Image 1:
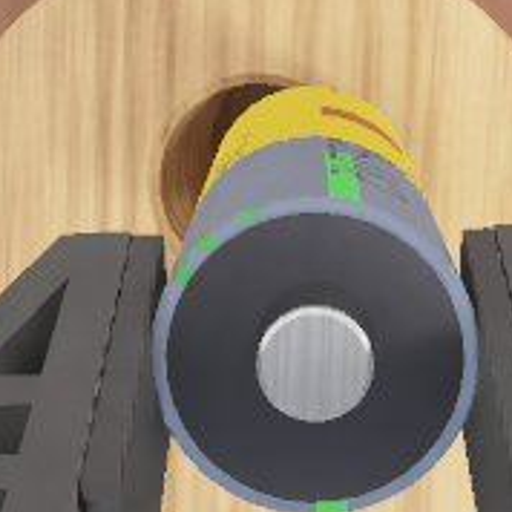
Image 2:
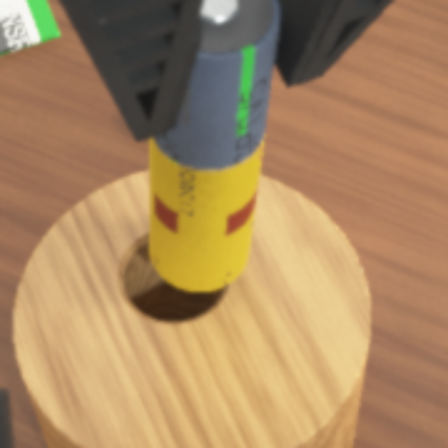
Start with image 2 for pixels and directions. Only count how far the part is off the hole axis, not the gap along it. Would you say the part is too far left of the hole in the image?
No
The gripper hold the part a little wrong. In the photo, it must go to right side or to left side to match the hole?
Left side
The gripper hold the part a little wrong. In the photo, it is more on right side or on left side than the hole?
Right side
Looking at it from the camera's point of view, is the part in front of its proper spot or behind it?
behind
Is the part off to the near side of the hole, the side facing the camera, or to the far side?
far
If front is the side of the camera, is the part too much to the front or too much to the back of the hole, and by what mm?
Too much to the back, 2.4 mm.
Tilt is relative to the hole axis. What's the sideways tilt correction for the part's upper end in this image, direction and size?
Left, 4.4°
